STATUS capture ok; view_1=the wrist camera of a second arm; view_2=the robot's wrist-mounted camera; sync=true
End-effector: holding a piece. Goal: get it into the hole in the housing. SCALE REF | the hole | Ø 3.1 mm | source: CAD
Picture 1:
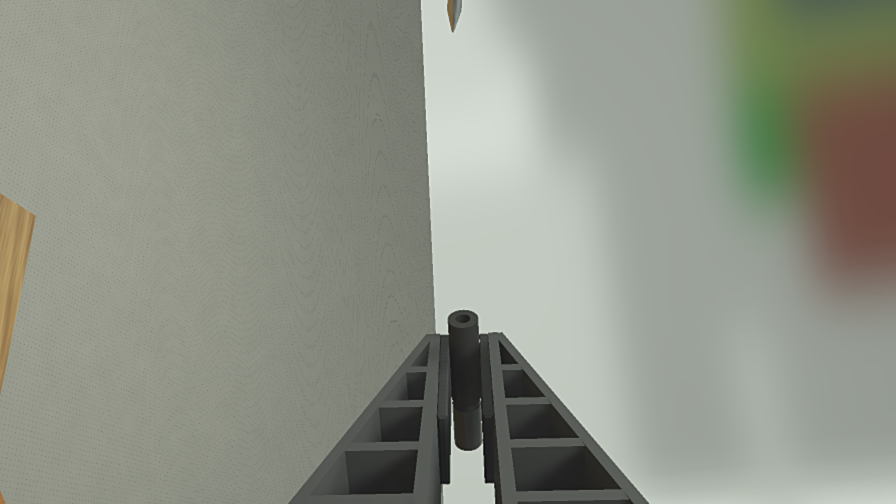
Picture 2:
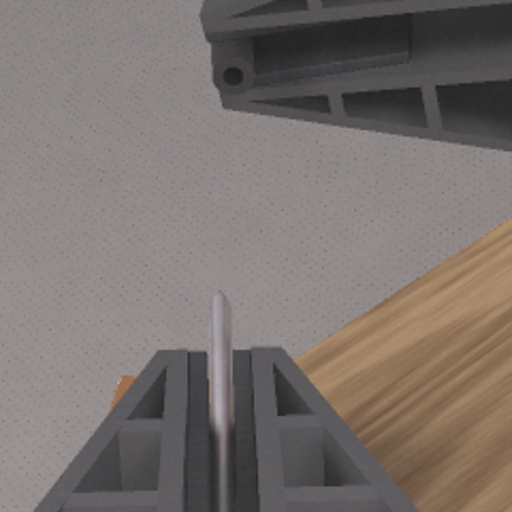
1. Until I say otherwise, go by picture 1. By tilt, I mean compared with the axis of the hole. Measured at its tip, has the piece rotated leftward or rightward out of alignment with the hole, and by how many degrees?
Leftward, 6°
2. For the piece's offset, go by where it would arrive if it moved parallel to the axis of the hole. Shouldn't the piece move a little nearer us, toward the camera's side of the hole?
Yes
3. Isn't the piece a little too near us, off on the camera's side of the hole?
No
